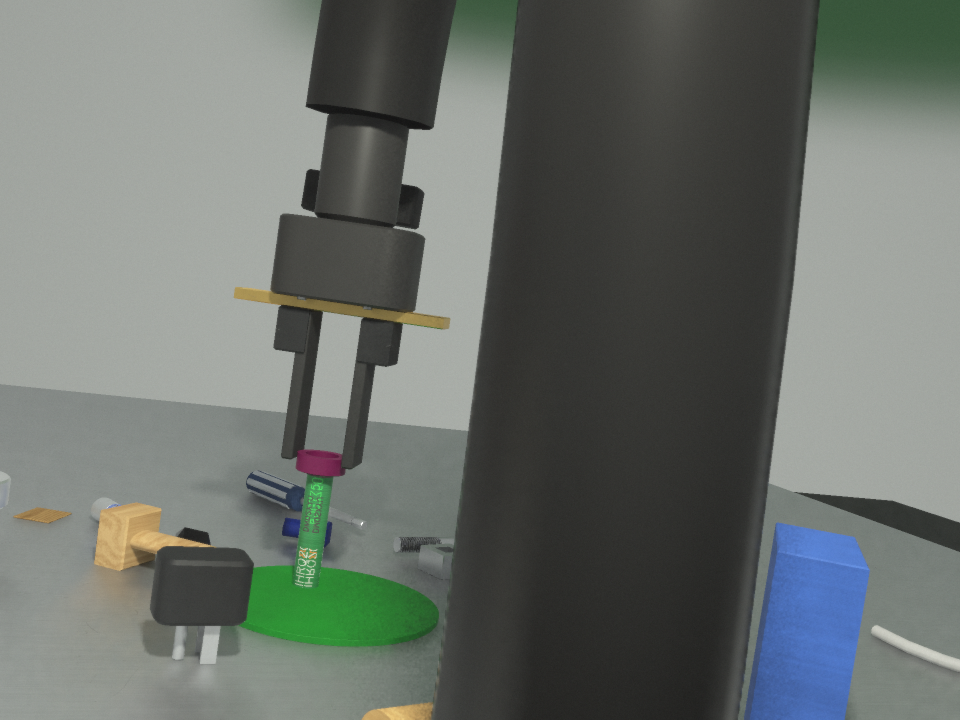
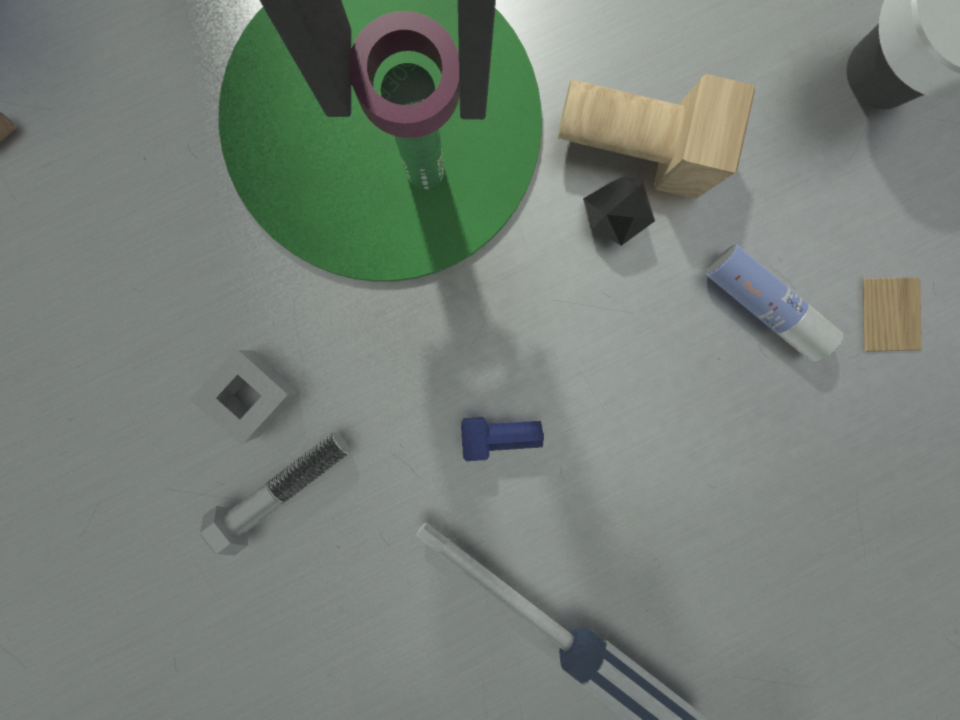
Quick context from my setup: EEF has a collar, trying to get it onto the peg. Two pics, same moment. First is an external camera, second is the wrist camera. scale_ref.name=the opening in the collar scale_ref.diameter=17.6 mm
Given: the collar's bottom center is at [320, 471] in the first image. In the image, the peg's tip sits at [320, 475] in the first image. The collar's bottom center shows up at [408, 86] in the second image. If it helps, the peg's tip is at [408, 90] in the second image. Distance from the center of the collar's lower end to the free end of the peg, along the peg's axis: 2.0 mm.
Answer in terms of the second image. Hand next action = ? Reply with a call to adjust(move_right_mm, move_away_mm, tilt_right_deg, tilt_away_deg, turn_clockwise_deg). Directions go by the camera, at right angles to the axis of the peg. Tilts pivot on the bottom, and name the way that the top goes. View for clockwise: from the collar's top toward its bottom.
adjust(-0.4, 0.1, 0, 0, 0)
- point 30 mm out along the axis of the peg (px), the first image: [328, 418]
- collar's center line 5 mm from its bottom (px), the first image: [321, 461]
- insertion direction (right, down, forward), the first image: [-0.14, 0.99, 0.06]
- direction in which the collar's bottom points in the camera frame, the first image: [-0.14, 0.99, 0.06]
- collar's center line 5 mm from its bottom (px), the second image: [406, 75]
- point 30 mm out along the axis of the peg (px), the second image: [391, 14]
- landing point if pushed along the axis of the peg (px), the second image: [409, 90]
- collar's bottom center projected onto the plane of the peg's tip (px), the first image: [319, 474]
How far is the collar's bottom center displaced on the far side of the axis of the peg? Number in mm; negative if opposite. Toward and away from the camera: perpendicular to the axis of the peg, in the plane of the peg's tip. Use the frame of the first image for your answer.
+0.1
